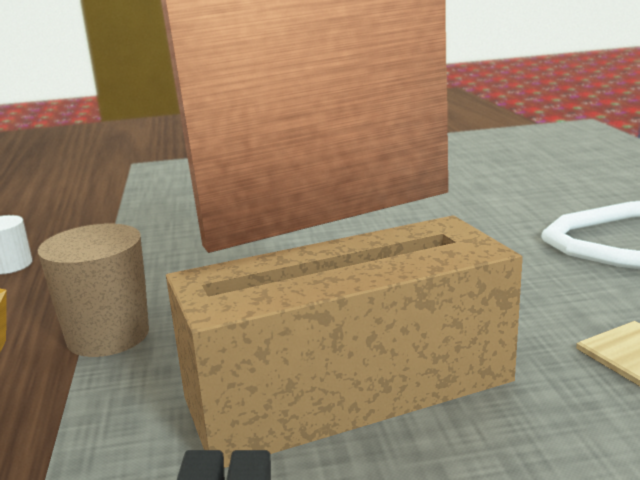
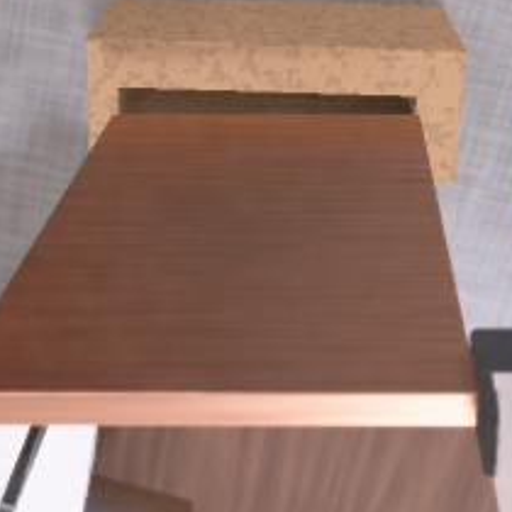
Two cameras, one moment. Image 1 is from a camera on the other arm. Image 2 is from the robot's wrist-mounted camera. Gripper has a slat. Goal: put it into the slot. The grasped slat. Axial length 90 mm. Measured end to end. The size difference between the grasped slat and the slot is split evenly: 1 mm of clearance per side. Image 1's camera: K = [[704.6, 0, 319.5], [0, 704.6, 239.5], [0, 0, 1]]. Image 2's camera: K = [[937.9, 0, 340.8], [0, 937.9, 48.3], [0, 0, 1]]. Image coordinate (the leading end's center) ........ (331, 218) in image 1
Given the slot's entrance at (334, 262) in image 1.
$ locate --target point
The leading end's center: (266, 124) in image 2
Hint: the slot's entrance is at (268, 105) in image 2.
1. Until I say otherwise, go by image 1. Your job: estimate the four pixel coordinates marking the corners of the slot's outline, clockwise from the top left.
(201, 285), (442, 233), (456, 242), (208, 296)
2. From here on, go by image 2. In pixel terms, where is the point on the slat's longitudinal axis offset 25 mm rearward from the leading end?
(256, 175)
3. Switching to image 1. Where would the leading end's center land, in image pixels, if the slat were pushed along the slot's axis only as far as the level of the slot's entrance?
(334, 261)
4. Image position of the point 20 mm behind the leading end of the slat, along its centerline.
(325, 139)
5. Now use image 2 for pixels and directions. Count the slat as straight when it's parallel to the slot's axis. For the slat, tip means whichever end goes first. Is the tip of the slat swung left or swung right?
It's swung right.
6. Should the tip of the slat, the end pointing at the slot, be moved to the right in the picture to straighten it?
No
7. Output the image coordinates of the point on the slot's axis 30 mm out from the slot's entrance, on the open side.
(262, 162)
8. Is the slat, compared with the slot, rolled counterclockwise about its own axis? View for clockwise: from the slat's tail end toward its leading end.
Yes
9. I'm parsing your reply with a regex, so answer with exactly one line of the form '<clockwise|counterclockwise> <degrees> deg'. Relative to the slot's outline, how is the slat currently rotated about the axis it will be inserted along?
counterclockwise 2.6 deg
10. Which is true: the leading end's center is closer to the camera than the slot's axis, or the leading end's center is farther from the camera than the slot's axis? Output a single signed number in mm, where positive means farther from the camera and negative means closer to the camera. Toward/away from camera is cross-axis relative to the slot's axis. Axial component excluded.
-1
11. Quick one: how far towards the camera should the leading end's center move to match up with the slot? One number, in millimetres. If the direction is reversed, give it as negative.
-1
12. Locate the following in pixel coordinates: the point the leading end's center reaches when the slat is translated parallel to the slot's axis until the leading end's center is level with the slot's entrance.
(268, 103)
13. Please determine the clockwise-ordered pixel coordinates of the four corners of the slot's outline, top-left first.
(117, 87), (417, 96), (414, 124), (118, 115)
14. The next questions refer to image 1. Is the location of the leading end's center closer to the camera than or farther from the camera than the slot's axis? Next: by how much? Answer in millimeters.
1 mm farther
